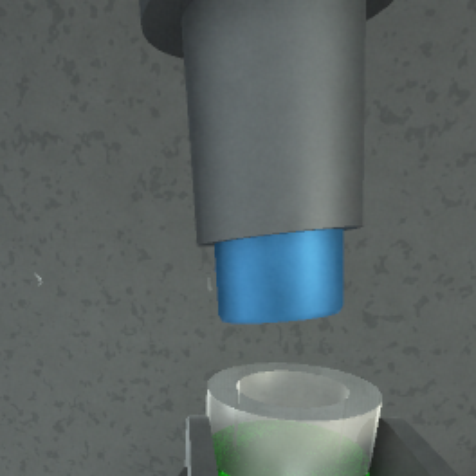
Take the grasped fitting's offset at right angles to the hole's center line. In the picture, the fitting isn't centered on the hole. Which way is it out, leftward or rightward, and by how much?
Leftward, 2.8 mm
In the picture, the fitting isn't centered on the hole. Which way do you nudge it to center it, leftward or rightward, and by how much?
Rightward, 2.8 mm
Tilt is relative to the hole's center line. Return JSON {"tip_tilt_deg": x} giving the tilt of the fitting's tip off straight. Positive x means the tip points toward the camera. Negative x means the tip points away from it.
{"tip_tilt_deg": 6}
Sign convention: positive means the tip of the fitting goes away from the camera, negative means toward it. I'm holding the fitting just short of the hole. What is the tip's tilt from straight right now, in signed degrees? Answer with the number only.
-6
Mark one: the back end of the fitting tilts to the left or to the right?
left
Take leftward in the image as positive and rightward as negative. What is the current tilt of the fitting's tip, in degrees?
-7°
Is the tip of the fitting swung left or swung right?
It's swung right.
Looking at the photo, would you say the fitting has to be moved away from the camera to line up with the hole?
Yes
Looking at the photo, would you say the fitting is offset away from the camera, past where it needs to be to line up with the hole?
No
